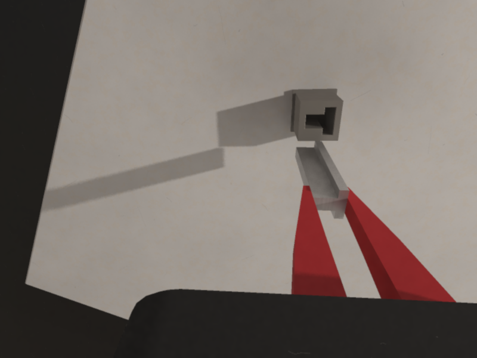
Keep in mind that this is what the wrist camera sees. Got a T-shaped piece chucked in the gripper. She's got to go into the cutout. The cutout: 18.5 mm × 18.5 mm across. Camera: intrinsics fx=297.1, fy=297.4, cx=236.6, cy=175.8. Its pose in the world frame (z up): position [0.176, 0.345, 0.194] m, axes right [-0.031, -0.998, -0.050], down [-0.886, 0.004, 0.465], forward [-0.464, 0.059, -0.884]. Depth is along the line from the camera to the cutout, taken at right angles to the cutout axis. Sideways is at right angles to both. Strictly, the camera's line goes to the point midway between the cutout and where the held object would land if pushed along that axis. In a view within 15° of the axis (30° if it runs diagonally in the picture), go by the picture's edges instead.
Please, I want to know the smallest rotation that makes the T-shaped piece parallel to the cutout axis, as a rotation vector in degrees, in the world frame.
[0, 0, 0]

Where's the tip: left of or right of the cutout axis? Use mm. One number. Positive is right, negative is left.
-15.6

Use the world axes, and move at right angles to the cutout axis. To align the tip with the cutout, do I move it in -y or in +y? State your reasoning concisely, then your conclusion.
Move right ≈ 15.6 mm, along [0.49, -0.87, 0.00]
Move away from the camera ≈ -13.4 mm, along [-0.87, -0.49, 0.00]
y: 15.6 × -0.87 + -13.4 × -0.49 = -7.0 mm
=> -y

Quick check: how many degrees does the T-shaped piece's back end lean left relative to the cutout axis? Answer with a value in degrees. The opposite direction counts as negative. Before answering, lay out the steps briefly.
Tip at (307, 152)
50 mm back along its center line: (323, 190)
If it were straight, that would be at (323, 190)
The difference has a component of 0.0 px left
At about 1.98 px/mm, that's 0.0 / 1.98 = 0.0 mm
Its back end leans asin(0.0 / 50) = 0° that way
=> 0

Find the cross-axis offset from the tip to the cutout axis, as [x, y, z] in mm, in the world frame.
[19.3, -7.0, 0.0]

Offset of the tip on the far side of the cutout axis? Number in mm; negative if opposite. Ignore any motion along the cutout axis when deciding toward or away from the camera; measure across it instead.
13.4
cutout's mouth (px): (319, 121)
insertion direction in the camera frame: [0.05, -0.46, 0.88]
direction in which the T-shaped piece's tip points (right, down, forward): [0.05, -0.46, 0.88]
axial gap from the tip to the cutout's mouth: 5.2 mm
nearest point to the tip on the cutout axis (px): (321, 124)
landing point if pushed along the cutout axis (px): (306, 149)
